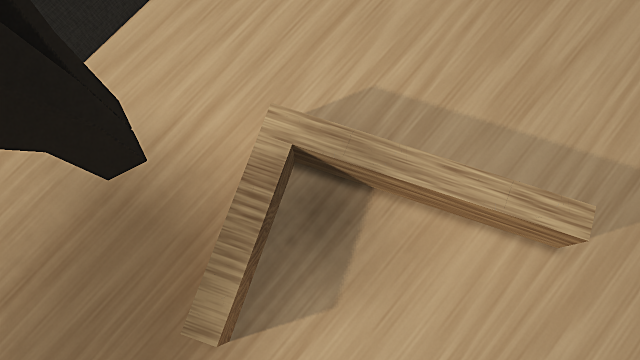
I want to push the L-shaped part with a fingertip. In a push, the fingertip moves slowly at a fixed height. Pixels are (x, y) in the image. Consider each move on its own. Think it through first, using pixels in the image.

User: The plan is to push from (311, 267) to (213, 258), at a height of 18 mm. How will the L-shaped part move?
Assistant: Center of mass: (353, 200)
Looking along the push, its line passes 29 mm left of the center of mass.
Pushing on the left turns it clockwise.
Answer: It slides, and turns clockwise by about 10° (seen from above).

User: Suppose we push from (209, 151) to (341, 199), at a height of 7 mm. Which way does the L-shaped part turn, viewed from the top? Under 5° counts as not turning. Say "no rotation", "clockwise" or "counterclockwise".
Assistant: Center of mass: (353, 200)
The line of the push goes through the center of mass.
That leaves almost no lever to turn it.
Answer: no rotation

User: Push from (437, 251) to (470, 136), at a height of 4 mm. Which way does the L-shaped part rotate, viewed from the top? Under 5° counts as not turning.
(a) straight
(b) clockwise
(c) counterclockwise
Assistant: Center of mass: (353, 200)
Looking along the push, its line passes 40 mm right of the center of mass.
Pushing on the right turns it counterclockwise.
Answer: c

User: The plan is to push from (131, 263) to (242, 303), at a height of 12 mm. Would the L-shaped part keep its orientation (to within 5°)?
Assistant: Center of mass: (353, 200)
Looking along the push, its line passes 54 mm right of the center of mass.
Pushing on the right turns it counterclockwise.
Answer: No

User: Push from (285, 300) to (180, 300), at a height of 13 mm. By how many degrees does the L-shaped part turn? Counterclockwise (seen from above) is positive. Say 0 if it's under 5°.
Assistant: Center of mass: (353, 200)
Looking along the push, its line passes 41 mm left of the center of mass.
Pushing on the left turns it clockwise.
Answer: -17

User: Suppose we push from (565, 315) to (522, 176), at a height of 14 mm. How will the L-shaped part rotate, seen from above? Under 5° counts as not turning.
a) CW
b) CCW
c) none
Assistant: Center of mass: (353, 200)
Looking along the push, its line passes 71 mm right of the center of mass.
Pushing on the right turns it counterclockwise.
Answer: b
